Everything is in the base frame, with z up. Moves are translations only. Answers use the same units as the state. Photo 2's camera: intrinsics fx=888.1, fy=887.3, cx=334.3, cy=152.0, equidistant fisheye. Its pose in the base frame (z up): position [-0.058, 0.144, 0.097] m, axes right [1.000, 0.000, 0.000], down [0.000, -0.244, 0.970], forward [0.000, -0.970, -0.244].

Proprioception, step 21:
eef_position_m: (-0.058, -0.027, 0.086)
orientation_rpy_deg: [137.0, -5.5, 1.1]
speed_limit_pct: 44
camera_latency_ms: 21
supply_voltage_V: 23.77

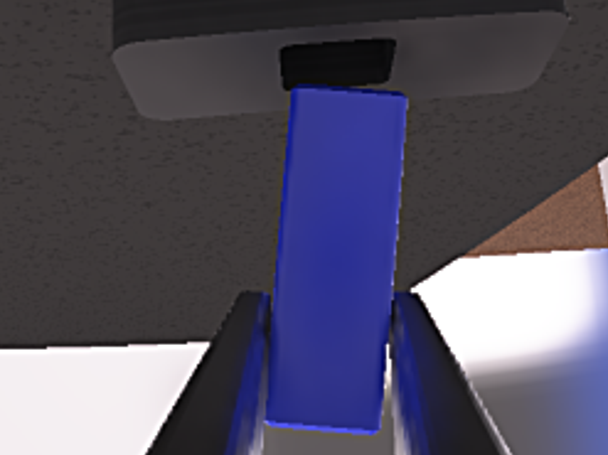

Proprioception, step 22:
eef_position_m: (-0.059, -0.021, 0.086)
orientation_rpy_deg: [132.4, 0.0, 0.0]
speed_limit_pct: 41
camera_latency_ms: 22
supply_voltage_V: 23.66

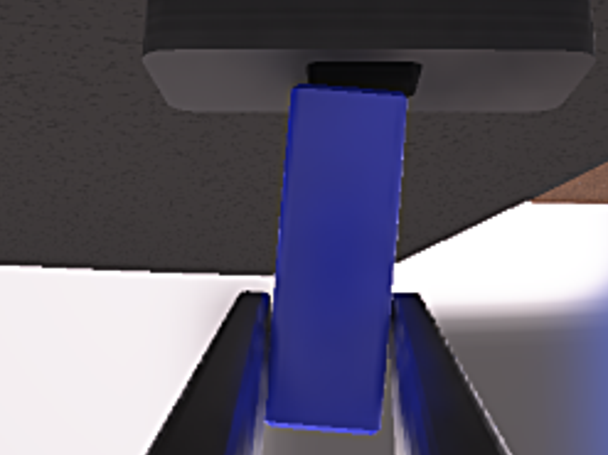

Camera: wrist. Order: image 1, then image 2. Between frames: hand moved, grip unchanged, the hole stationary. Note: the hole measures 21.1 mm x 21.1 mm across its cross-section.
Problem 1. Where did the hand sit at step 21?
(-0.058, -0.027, 0.086)
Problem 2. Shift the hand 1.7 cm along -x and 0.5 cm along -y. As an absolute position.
(-0.076, -0.026, 0.086)
